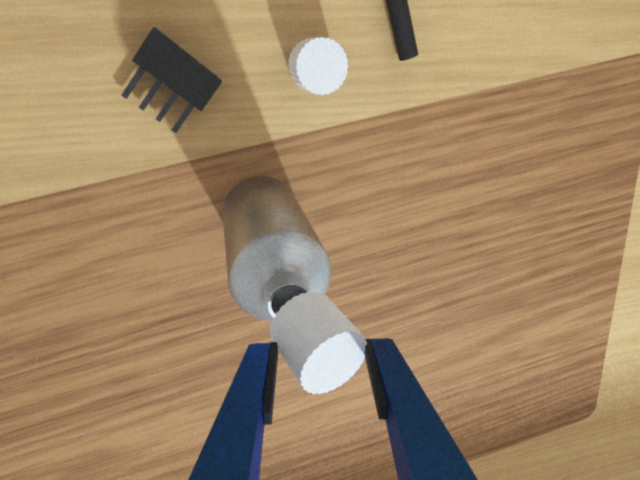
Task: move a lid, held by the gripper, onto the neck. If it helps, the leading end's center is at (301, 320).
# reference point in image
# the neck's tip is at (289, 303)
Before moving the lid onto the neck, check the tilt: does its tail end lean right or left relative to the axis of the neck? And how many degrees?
right, 15°
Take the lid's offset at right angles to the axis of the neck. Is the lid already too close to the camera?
No
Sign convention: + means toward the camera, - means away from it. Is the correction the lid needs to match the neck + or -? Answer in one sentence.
The correction is +.
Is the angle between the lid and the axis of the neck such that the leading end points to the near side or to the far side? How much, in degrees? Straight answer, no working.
near side, 10°
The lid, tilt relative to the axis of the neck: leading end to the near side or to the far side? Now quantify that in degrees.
near side, 10°
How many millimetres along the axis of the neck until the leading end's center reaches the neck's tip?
10.1 mm
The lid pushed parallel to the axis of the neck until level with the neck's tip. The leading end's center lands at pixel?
(296, 303)
